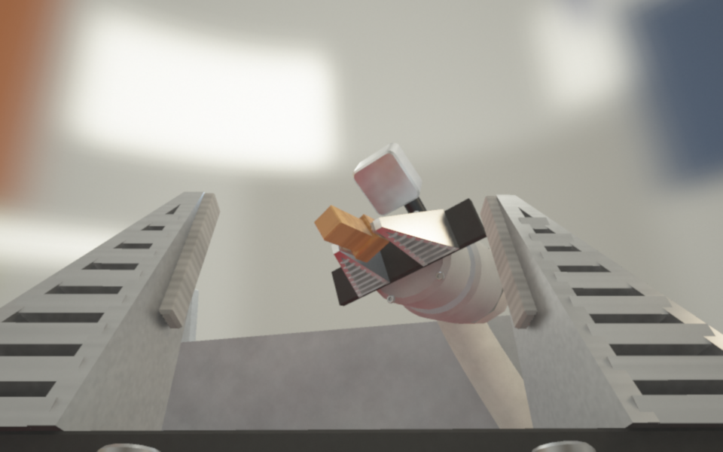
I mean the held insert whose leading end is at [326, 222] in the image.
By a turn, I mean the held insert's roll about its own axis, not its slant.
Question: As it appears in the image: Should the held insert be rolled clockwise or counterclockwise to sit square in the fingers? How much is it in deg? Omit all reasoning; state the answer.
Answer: Clockwise, 15.5°
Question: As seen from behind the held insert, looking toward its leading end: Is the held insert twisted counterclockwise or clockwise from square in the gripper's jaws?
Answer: Clockwise
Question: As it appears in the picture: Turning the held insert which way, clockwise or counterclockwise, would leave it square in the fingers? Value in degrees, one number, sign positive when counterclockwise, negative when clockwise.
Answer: -15.5
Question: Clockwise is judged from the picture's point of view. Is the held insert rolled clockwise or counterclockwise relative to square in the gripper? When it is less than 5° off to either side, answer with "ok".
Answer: Counterclockwise
